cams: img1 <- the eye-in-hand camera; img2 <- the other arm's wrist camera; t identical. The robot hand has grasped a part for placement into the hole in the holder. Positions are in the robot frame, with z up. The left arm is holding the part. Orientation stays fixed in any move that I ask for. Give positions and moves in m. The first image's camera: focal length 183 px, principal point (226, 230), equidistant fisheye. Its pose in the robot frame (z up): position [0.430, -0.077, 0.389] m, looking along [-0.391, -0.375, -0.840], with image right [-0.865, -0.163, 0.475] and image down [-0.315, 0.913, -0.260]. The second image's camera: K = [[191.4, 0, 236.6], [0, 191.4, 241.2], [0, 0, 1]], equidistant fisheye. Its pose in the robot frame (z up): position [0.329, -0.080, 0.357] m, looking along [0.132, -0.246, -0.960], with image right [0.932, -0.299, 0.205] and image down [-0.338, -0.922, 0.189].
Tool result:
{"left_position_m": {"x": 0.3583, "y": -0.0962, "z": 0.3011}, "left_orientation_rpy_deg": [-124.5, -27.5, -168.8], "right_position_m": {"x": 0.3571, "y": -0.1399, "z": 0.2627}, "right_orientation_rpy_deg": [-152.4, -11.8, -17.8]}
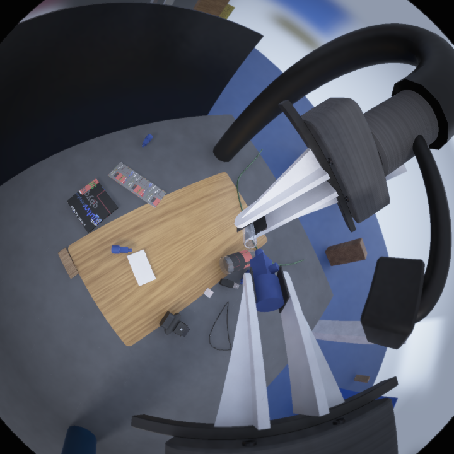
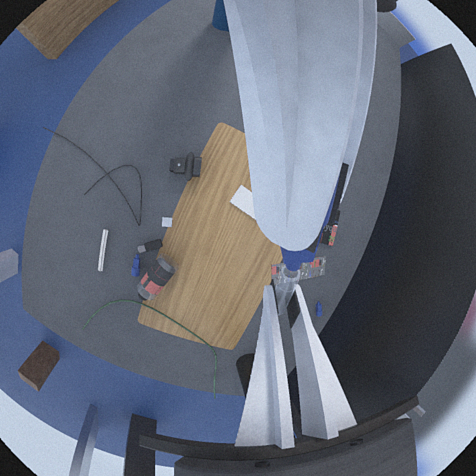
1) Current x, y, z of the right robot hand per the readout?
{"x": 0.3571, "y": -0.1399, "z": 0.2627}
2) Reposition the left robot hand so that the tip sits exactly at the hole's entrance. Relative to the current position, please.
{"x": 0.0021, "y": -0.0073, "z": -0.0089}
